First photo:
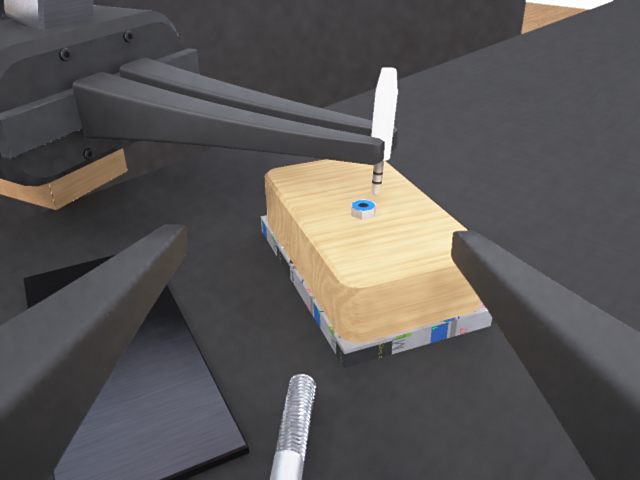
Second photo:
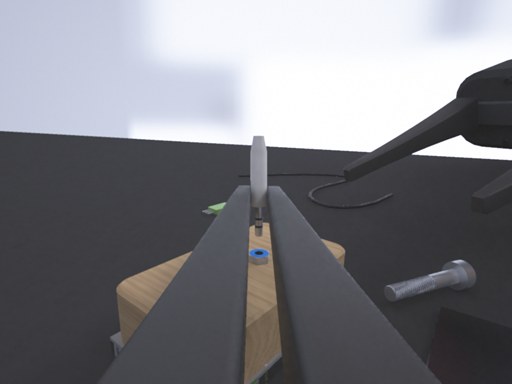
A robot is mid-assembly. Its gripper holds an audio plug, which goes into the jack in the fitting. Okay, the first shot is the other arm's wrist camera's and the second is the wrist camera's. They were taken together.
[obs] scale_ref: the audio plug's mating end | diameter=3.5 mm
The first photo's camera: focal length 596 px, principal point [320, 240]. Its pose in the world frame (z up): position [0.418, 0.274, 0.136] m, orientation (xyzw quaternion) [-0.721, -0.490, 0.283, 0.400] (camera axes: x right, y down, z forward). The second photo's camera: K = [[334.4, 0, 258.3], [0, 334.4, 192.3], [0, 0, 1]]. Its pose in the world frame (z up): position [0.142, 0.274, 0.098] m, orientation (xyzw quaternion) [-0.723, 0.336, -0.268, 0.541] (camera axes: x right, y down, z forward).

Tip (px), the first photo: [375, 193]
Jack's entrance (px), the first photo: [363, 205]
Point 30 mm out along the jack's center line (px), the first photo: [365, 126]
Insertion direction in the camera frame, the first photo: [0.02, 0.85, 0.52]
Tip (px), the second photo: [258, 236]
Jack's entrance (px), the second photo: [258, 253]
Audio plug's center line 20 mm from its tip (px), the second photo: [258, 191]
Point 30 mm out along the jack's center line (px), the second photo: [260, 185]
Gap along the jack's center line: 5.9 mm
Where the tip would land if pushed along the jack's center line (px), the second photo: [258, 248]
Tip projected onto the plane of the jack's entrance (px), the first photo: [375, 207]
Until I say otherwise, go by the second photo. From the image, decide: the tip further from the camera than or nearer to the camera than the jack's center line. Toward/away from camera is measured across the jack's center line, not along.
Further
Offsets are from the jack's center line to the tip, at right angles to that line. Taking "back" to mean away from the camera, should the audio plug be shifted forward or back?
forward
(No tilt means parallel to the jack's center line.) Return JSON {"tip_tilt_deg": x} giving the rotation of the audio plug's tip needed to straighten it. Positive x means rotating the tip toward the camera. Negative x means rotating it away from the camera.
{"tip_tilt_deg": -3}
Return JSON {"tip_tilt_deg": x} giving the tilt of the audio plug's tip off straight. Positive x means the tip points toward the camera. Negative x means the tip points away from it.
{"tip_tilt_deg": 3}
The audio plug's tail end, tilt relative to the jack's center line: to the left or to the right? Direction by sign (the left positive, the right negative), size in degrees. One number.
1
